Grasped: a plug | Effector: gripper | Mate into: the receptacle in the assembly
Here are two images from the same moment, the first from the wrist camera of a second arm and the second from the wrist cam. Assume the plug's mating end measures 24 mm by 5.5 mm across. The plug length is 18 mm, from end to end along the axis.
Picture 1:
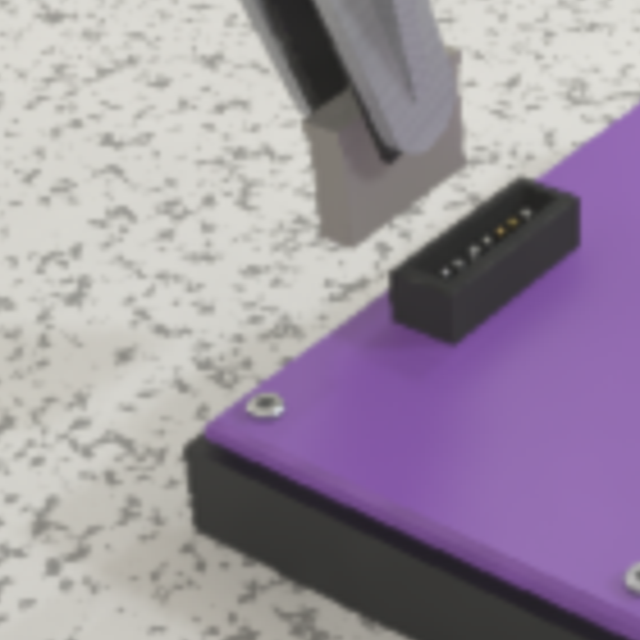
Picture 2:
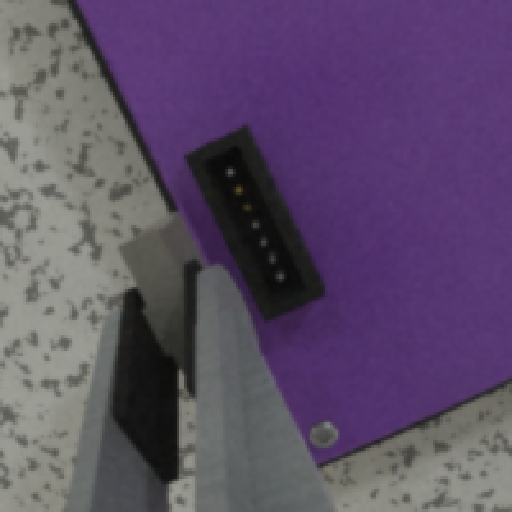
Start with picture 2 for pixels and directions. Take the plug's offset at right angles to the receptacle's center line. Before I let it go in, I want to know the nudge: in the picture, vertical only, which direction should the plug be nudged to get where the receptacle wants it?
Up
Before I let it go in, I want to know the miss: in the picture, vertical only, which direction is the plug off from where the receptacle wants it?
Down
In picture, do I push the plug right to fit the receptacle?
Yes
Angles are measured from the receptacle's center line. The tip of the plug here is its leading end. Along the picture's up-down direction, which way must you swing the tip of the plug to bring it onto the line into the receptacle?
Downward
